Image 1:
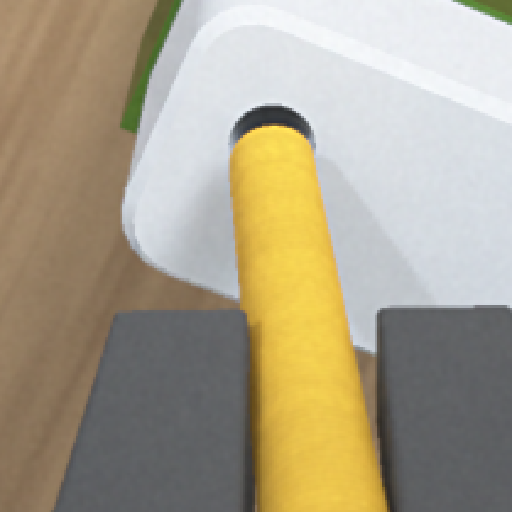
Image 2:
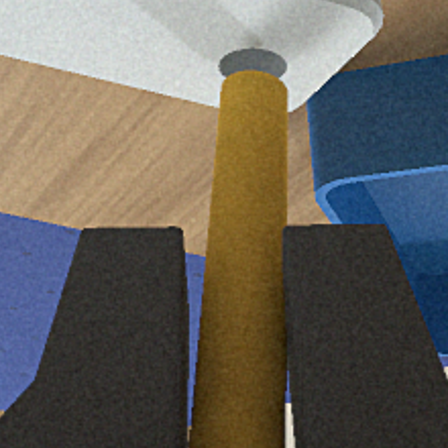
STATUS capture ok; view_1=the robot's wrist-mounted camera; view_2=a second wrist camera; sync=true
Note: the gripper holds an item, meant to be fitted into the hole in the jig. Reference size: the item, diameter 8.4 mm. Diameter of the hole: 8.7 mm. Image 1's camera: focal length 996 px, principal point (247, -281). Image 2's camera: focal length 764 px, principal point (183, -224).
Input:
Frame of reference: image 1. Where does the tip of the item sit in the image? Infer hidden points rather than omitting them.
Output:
(271, 163)
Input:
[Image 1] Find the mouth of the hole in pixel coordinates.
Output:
(271, 145)
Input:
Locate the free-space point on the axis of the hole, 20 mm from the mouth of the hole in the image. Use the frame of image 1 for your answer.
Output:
(276, 283)
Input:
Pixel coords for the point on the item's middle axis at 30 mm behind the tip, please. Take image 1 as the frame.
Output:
(315, 465)
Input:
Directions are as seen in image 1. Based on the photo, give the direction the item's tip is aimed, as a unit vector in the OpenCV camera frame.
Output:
[-0.08, -0.25, 0.97]
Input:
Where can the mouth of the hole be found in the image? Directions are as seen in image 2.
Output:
(252, 67)
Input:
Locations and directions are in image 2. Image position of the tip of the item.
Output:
(254, 91)
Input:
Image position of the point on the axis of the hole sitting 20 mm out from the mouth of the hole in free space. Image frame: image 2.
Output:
(258, 240)
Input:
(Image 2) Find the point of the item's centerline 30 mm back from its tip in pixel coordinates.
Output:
(240, 382)
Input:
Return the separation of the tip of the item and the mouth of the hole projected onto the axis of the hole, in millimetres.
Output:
3.3 mm
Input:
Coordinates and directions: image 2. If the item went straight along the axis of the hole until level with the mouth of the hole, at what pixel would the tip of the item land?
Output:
(253, 67)
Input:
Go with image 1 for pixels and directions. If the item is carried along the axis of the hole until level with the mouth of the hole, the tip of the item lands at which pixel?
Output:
(270, 144)
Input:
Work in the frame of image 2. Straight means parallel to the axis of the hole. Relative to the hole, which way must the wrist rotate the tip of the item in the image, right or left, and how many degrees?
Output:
Left, 4 degrees
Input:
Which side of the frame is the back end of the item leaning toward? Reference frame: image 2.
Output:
Left
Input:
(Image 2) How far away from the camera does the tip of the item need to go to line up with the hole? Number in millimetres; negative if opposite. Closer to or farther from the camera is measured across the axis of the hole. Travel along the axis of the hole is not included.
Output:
-0.1
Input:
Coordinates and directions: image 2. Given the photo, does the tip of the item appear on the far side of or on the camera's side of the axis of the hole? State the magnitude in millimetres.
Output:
far side, 0.1 mm
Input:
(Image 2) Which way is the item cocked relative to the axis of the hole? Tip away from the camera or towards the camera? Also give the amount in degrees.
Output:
away, 7°
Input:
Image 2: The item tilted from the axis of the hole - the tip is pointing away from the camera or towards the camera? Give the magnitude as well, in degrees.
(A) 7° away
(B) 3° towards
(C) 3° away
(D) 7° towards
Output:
A
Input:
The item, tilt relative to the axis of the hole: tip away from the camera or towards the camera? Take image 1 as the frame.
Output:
towards
